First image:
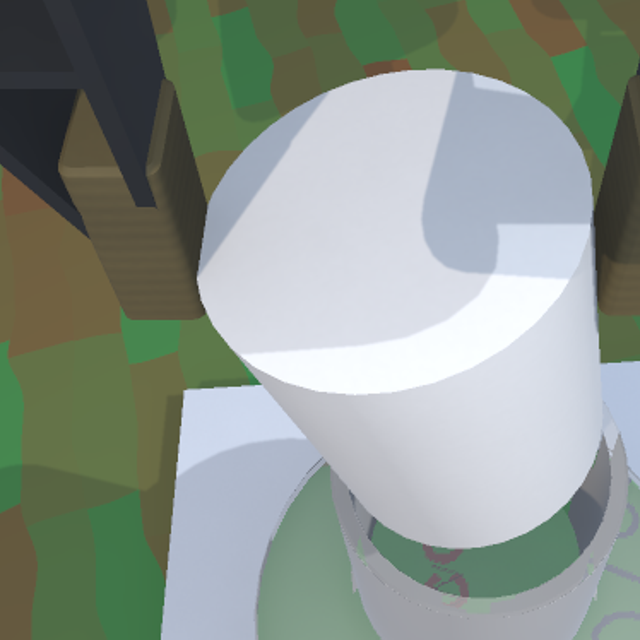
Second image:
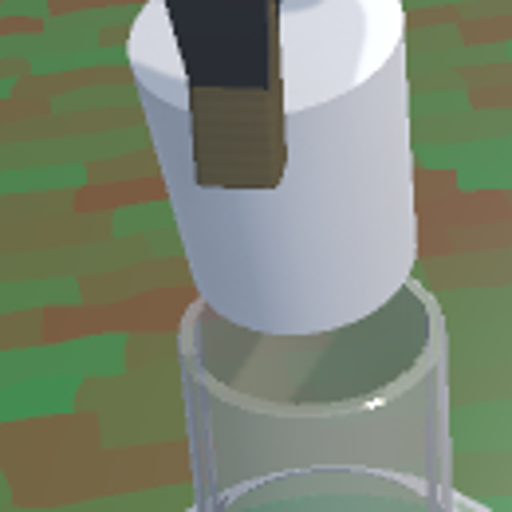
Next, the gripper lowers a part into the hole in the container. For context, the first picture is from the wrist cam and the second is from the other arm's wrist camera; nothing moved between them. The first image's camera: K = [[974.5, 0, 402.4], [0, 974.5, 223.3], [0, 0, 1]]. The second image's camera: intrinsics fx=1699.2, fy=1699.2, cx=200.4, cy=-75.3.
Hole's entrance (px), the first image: (478, 462)
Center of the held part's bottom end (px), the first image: (465, 415)
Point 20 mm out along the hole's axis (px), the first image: (481, 390)
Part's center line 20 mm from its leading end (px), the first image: (430, 322)
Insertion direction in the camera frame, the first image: [0.05, 0.59, 0.81]
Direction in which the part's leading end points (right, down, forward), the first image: [0.23, 0.61, 0.76]
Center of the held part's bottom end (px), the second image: (302, 249)
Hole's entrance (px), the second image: (310, 327)
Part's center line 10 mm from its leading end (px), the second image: (293, 194)
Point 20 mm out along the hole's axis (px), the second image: (301, 205)
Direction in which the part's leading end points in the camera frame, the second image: [0.16, 0.83, 0.54]
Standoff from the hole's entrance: 14.0 mm
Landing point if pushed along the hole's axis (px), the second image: (309, 334)
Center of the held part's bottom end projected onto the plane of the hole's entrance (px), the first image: (465, 463)
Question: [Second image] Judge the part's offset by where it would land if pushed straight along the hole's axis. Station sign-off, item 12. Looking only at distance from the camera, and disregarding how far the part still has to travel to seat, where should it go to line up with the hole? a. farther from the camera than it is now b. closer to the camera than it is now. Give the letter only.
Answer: a
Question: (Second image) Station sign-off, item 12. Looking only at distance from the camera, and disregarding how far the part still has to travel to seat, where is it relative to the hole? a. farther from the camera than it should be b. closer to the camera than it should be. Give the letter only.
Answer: b
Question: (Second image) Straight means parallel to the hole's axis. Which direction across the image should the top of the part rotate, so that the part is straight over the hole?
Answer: Right
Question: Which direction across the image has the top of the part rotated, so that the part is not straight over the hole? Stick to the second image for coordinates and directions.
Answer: Left
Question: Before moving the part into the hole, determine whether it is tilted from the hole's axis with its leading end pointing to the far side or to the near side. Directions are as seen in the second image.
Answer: Far side
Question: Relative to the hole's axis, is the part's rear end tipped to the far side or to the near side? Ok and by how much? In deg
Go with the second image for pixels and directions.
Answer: 10° to the near side
